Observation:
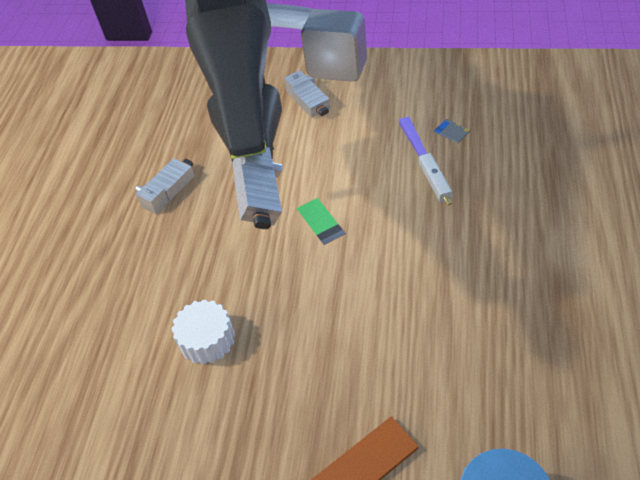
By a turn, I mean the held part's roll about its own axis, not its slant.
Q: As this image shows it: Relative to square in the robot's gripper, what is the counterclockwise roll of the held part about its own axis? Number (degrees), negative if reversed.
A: -31
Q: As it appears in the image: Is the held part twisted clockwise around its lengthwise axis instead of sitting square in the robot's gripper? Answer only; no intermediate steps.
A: Yes
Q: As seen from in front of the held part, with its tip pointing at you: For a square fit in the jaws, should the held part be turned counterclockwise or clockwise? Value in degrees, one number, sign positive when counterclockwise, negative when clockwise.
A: 31
